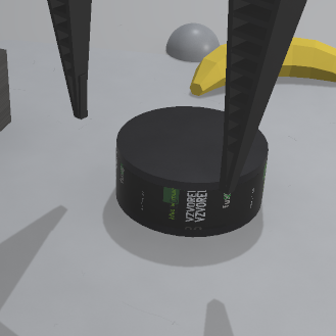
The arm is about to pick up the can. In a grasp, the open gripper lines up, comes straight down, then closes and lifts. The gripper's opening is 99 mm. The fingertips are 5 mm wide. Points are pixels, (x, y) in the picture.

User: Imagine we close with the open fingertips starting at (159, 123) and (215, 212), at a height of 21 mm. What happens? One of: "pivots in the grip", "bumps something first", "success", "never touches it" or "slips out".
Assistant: success
